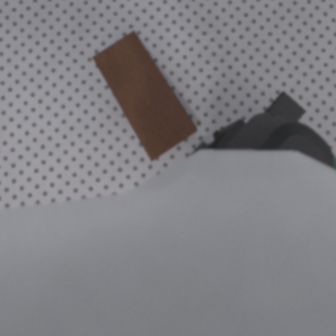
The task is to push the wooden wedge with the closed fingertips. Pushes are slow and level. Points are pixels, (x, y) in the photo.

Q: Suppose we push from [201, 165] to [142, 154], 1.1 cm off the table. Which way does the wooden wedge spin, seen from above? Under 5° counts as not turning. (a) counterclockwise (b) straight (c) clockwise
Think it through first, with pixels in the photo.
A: In the photo, it goes mostly left.
The center of mass is at [151, 105].
The push's line passes below the center of mass.
Pushing left, below the center of mass, turns it clockwise.
Answer: c
